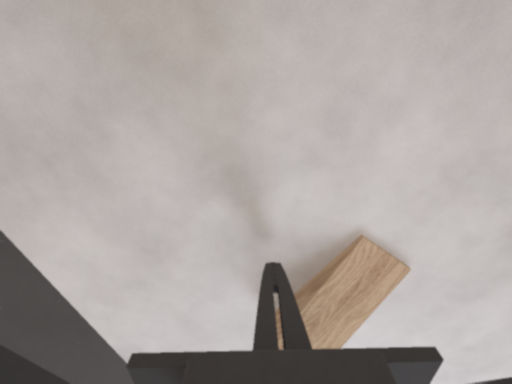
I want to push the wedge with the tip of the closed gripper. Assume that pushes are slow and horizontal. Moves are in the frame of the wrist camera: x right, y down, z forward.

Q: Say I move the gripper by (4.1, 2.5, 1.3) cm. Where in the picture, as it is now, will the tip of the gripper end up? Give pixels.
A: (328, 294)

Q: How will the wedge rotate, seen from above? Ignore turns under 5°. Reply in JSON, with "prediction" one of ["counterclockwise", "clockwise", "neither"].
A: {"prediction": "clockwise"}

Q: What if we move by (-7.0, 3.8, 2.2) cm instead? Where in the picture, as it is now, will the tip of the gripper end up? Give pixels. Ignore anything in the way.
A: (178, 306)

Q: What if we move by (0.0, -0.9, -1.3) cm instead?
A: (274, 258)

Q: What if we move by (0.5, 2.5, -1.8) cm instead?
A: (283, 317)
